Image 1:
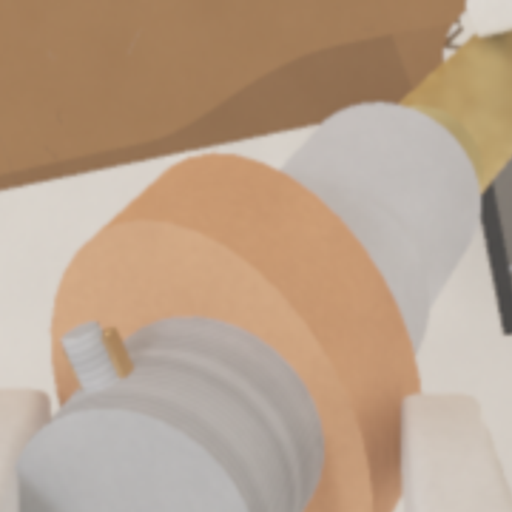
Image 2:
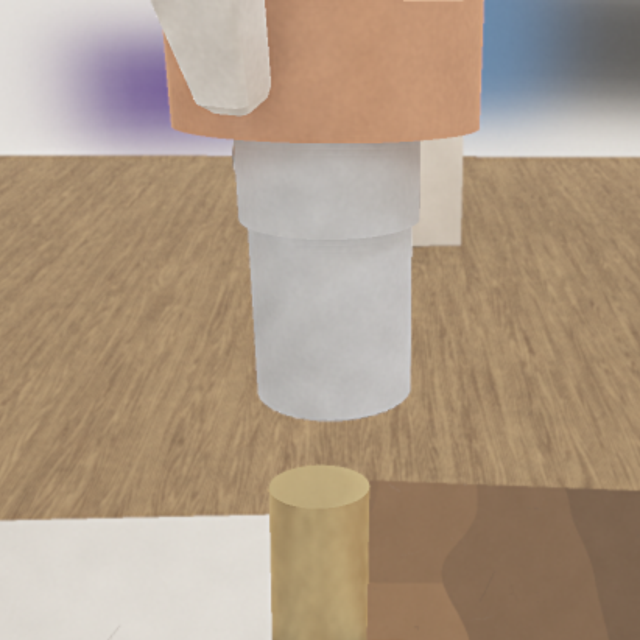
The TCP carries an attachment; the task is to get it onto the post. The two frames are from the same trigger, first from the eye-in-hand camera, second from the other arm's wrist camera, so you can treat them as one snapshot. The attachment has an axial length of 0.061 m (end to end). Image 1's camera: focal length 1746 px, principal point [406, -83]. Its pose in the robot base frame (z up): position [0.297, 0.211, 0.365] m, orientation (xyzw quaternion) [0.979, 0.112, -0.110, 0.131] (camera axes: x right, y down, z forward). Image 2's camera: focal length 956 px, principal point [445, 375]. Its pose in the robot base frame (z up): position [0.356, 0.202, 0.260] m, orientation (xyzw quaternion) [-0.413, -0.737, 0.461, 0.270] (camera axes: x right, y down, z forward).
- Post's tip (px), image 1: [424, 164]
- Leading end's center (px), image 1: [388, 192]
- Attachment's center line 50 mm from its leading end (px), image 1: [191, 451]
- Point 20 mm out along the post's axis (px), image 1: [355, 237]
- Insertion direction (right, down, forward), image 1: [0.35, -0.24, 0.90]
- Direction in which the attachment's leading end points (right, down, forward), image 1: [0.28, -0.24, 0.93]
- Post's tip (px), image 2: [319, 485]
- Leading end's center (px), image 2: [334, 389]
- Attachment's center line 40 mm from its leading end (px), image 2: [326, 60]
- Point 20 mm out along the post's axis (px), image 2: [319, 344]
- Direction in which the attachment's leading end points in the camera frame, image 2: [-0.02, 0.92, 0.39]
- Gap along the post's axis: 14.8 mm
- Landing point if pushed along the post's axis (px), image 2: [334, 494]
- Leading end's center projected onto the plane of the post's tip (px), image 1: [437, 140]
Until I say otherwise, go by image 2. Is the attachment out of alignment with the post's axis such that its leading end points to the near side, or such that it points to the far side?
Far side
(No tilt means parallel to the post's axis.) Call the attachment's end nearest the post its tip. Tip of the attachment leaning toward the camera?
No
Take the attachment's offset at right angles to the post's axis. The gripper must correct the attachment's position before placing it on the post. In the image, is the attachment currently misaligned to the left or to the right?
To the right
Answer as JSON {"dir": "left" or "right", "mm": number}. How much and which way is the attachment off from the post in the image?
{"dir": "right", "mm": 2.0}
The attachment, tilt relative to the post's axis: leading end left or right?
Right
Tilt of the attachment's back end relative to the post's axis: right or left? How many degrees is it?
Left, 2°
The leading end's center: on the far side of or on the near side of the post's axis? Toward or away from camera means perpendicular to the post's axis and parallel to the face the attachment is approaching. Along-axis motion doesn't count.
Near side
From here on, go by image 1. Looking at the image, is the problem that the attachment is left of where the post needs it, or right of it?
It's right of it.
